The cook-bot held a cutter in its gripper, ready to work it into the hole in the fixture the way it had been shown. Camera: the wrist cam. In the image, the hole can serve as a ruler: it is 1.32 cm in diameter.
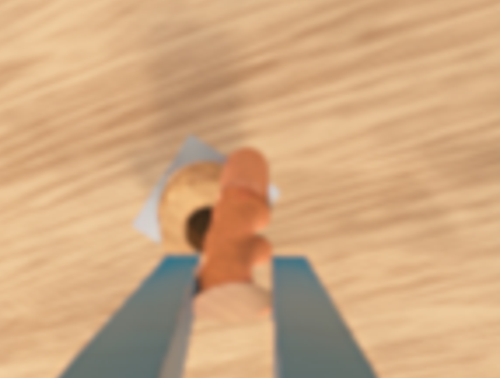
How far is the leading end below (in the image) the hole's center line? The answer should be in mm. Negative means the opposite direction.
-16.9
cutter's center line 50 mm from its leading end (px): [243, 203]

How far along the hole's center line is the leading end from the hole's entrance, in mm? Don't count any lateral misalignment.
Unclear when looking along the axis: about 0 to 9 mm. A look from the side would settle it.
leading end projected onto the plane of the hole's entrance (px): [245, 166]
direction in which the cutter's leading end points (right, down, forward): [0.01, 0.00, 1.00]
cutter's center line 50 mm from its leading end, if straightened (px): [257, 191]

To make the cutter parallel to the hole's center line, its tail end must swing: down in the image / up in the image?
up

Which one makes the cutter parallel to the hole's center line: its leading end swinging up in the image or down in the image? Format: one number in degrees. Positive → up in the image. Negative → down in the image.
-3
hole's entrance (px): [207, 229]
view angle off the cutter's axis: 9°
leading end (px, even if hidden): [246, 168]

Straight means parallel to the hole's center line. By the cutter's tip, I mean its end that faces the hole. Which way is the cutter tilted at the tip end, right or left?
Right

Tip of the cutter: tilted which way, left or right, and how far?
4° to the right
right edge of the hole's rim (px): [231, 229]
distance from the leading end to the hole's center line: 19.9 mm
